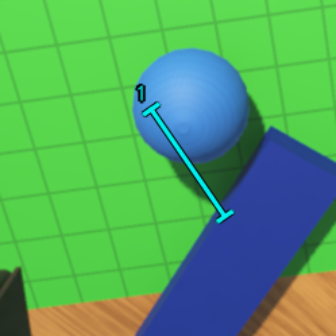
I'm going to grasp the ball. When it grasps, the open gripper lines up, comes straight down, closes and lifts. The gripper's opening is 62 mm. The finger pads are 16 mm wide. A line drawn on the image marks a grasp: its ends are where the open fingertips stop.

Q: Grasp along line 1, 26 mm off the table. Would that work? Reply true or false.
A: false
